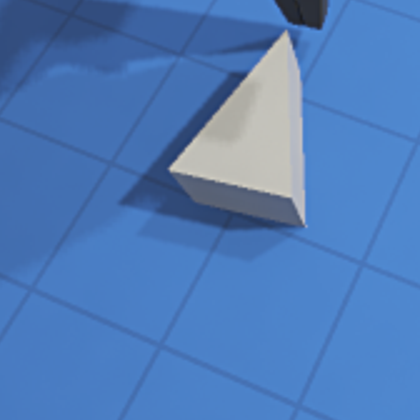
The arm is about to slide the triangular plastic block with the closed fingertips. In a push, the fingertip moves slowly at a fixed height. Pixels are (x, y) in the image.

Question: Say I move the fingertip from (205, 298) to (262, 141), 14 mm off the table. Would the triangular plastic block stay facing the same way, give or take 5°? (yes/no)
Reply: yes
